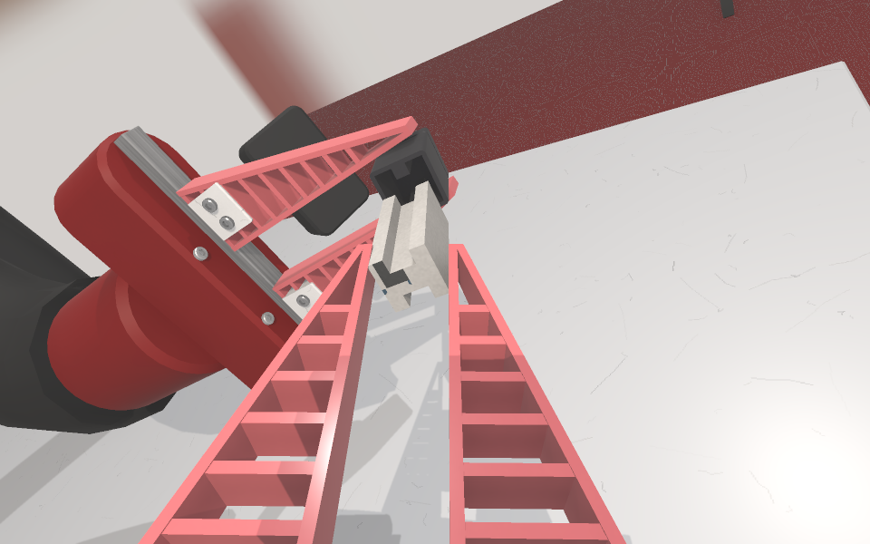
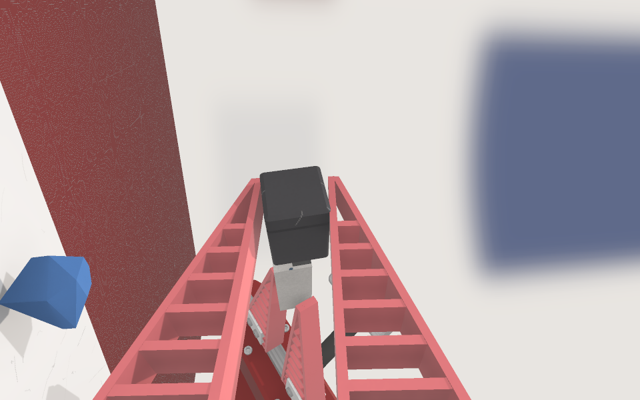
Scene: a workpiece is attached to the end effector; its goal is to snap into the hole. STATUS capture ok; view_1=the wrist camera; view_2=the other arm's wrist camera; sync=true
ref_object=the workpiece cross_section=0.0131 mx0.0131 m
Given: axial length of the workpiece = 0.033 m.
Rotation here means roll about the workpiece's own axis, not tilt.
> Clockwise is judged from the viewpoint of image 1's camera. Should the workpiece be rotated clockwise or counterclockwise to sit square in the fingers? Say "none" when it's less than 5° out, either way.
clockwise
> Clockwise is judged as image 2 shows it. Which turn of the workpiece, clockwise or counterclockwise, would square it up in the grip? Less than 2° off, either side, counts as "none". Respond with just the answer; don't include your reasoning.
counterclockwise
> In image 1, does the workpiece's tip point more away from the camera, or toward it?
away
